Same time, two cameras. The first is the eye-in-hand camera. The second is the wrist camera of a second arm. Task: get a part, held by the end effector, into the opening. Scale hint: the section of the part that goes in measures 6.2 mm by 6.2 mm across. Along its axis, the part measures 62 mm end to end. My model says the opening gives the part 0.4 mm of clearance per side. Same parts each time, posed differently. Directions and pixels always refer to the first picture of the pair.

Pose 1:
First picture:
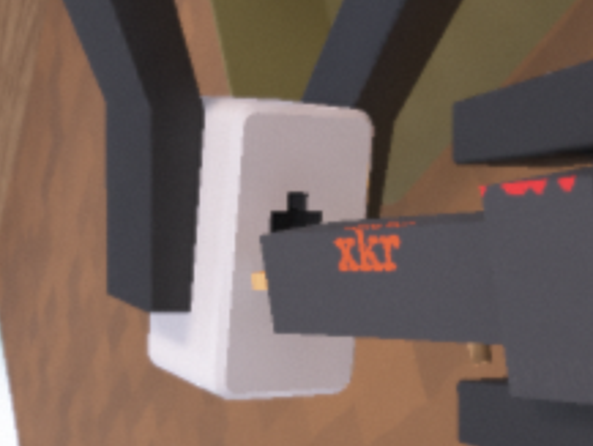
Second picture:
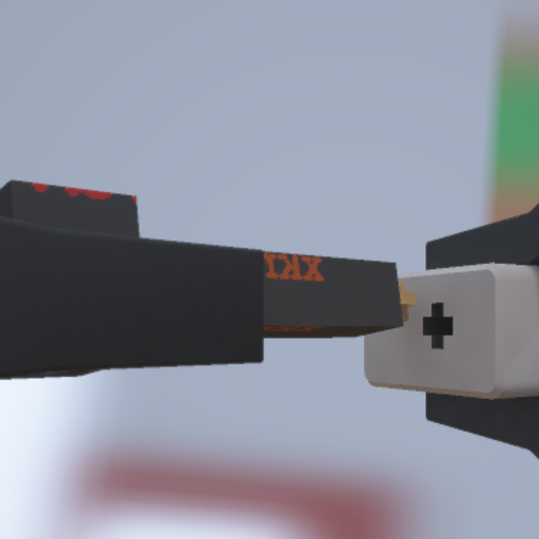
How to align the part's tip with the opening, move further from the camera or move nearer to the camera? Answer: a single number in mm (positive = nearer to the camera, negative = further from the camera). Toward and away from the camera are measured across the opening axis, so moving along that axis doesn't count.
-2.2
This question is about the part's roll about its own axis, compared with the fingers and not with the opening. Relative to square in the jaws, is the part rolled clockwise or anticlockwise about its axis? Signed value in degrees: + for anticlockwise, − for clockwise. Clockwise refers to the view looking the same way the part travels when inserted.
9
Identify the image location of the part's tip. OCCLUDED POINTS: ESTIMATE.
[274, 276]
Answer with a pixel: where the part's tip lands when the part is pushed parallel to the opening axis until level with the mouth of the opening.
[264, 273]

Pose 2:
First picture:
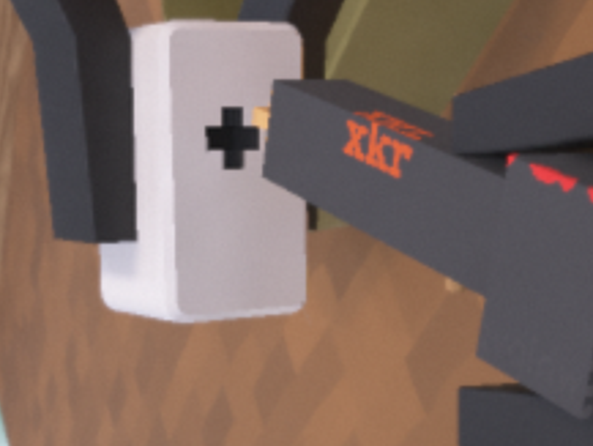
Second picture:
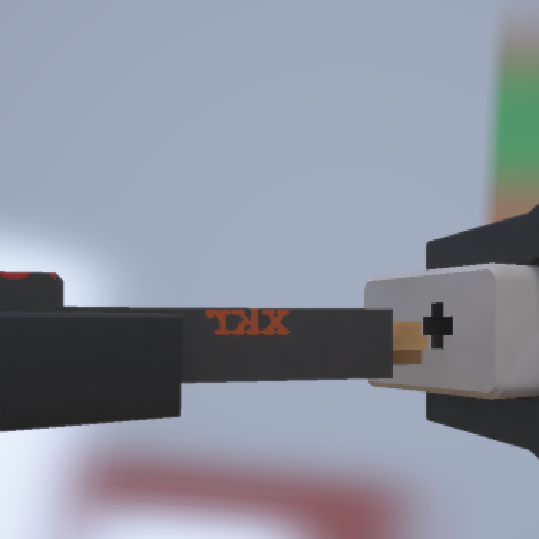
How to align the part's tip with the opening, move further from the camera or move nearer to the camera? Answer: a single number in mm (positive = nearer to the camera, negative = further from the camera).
2.5
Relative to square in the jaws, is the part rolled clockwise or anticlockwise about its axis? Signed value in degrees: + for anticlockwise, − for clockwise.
3
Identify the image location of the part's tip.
[275, 114]
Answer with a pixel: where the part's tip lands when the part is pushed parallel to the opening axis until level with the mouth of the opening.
[250, 115]

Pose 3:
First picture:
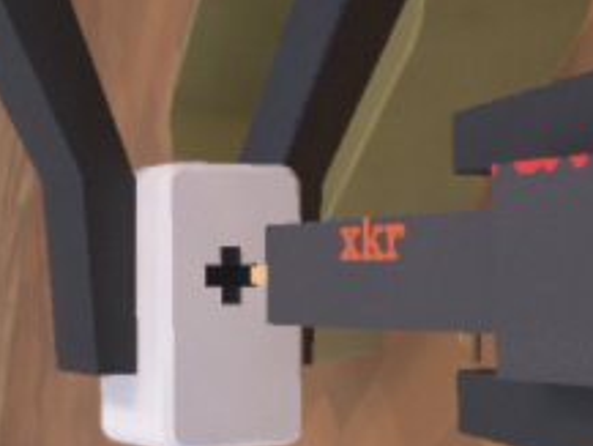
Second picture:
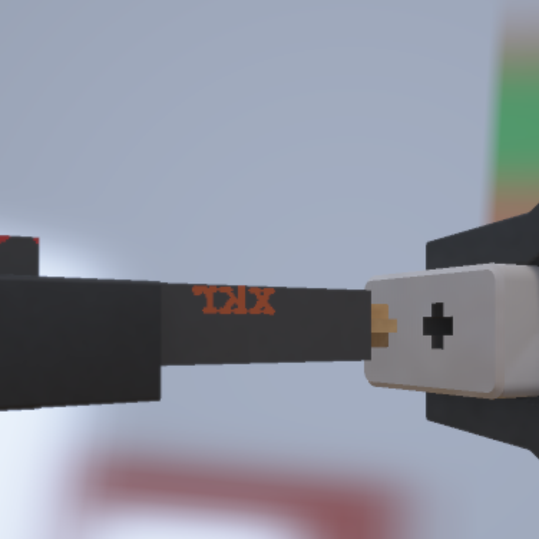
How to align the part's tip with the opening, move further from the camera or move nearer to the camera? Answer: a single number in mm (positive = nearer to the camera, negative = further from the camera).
0.0
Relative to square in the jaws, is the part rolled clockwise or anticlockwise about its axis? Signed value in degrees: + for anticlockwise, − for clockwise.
0
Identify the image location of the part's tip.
[274, 274]
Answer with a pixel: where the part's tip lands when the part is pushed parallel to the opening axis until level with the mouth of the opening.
[231, 275]

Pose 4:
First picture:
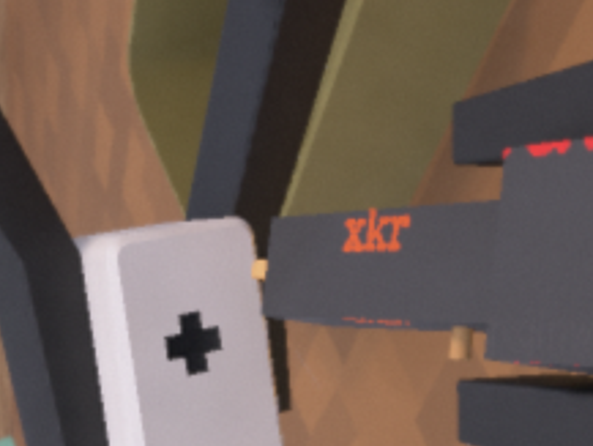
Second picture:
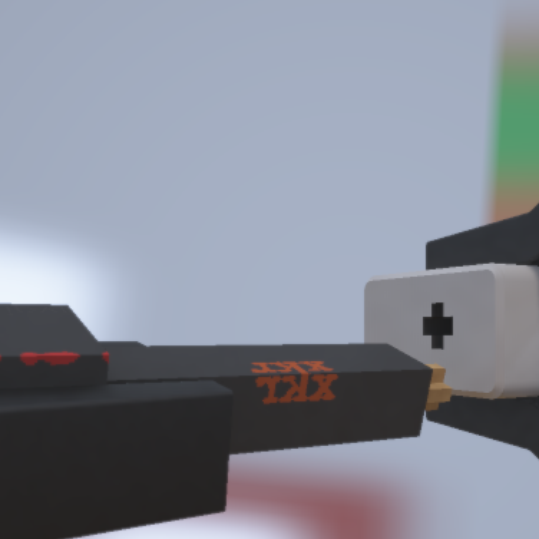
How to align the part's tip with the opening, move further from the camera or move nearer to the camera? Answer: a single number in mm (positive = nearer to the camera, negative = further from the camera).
7.2
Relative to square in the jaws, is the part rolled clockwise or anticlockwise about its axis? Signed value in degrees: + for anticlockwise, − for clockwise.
-9
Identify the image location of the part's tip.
[274, 273]
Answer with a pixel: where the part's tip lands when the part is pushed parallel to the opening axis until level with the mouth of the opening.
[250, 273]

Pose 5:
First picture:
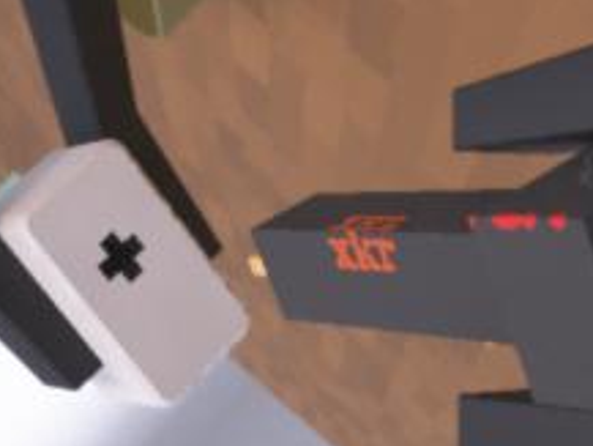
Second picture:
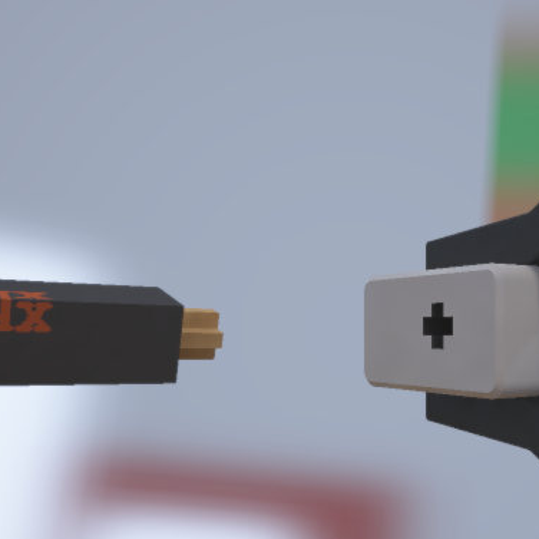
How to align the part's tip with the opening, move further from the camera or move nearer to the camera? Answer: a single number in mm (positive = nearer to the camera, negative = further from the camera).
1.8
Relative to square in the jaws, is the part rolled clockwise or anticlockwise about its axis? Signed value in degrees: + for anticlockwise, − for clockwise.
25
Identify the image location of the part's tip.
[270, 254]
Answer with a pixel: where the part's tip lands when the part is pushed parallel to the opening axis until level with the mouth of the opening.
[134, 259]

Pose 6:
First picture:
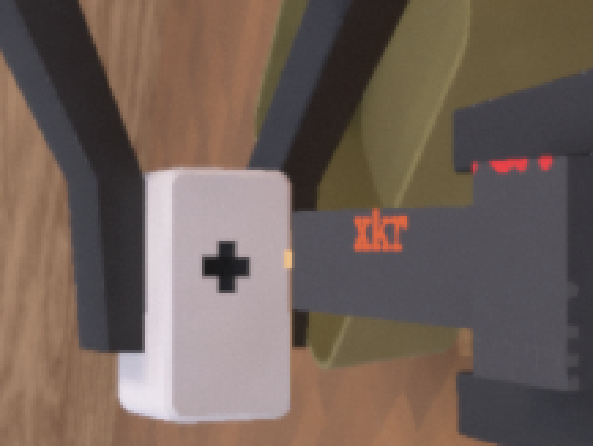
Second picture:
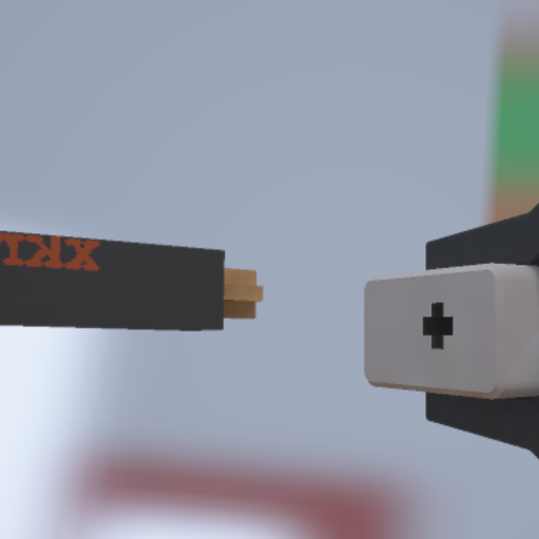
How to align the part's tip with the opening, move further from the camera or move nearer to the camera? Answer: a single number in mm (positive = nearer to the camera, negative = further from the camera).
-3.9
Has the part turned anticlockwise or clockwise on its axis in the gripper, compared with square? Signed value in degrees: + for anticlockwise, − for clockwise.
0
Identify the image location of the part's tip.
[307, 259]
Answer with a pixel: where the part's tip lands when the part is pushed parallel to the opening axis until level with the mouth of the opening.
[200, 262]
